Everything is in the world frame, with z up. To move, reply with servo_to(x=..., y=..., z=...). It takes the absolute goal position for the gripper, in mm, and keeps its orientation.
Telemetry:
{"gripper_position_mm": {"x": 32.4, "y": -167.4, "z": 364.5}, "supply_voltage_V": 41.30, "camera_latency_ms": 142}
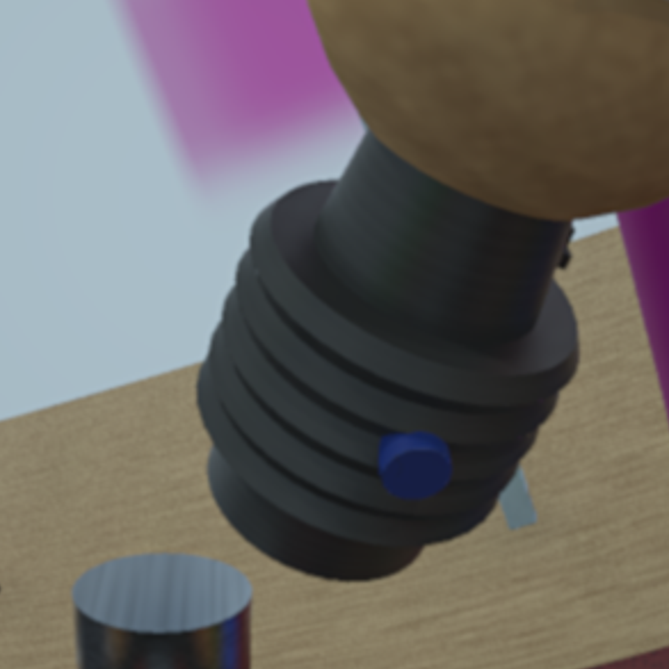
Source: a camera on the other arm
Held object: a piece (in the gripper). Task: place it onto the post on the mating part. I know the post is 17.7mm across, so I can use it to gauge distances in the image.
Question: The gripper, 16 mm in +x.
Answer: servo_to(x=48.4, y=-167.4, z=364.5)
